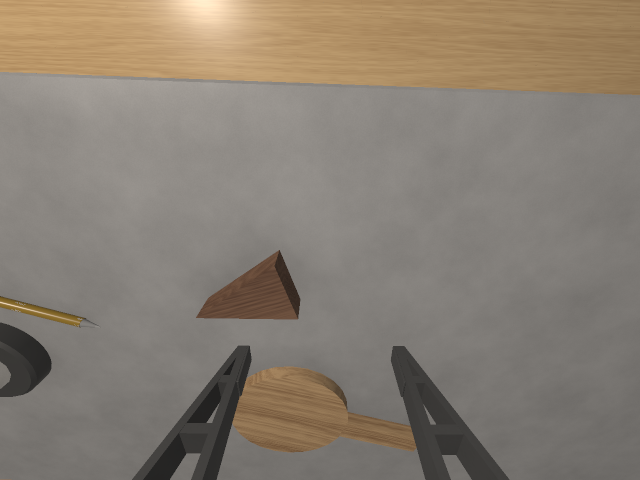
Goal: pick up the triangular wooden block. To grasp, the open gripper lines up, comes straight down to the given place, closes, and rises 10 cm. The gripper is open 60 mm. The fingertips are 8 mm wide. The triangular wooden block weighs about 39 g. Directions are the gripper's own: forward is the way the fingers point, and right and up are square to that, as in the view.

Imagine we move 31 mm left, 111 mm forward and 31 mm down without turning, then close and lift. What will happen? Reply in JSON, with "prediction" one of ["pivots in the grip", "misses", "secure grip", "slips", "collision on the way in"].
{"prediction": "collision on the way in"}

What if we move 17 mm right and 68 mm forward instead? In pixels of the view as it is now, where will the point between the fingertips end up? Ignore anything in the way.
[346, 270]

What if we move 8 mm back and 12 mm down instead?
[321, 389]

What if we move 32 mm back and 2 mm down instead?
[321, 438]

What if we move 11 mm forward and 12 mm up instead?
[321, 313]

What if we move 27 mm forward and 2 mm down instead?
[321, 314]

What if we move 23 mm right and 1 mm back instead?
[375, 355]

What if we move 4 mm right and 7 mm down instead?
[329, 364]

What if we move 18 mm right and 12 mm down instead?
[361, 372]
